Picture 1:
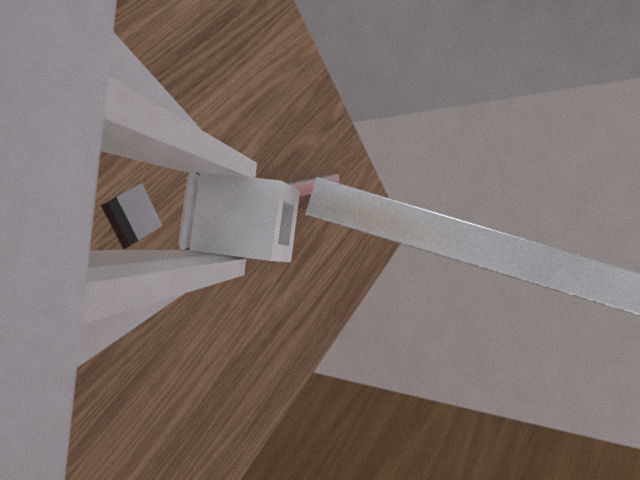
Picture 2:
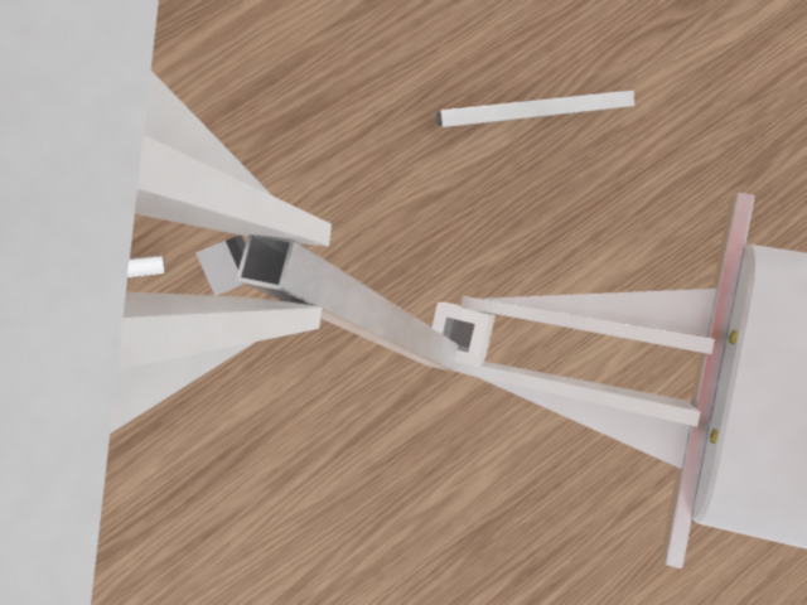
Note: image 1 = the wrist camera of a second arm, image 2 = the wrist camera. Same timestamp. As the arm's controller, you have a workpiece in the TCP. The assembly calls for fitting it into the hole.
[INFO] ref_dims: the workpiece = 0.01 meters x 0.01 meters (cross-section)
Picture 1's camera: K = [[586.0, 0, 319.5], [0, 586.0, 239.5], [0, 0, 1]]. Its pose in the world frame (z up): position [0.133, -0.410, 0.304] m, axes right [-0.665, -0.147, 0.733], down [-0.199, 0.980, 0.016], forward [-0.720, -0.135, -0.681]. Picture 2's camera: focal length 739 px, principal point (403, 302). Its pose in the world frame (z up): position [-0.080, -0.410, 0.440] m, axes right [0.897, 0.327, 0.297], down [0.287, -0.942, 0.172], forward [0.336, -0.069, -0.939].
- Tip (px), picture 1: (312, 196)
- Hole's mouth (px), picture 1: (286, 223)
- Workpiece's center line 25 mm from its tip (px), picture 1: (405, 224)
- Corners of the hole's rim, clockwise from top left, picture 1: (283, 200), (294, 205), (288, 245), (277, 244)
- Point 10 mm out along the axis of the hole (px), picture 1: (324, 228)
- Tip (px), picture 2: (442, 354)
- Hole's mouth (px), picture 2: (457, 334)
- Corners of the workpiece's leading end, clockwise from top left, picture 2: (432, 338), (458, 344), (452, 371), (426, 365)
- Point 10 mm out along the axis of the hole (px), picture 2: (453, 335)
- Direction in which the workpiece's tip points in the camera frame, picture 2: [0.30, 0.20, 0.93]
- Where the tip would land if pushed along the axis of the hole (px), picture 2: (444, 353)
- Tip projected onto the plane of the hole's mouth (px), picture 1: (293, 194)

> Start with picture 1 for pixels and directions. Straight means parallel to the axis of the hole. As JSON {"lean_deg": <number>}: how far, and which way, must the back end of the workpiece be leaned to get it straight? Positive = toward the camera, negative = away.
{"lean_deg": 7}

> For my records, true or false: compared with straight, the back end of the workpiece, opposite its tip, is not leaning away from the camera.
False

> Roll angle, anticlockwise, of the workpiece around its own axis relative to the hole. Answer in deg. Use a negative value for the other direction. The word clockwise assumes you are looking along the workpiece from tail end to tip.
2

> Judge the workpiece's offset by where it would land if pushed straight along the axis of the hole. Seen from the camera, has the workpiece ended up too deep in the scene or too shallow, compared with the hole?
Too deep

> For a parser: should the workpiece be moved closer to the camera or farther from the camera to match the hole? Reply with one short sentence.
It should be moved closer to the camera.

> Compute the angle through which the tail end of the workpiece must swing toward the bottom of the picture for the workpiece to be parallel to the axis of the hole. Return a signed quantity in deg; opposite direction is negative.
-10

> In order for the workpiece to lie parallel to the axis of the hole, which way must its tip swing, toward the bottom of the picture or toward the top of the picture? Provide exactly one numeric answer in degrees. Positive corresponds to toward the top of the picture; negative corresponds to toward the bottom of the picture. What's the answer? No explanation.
-10
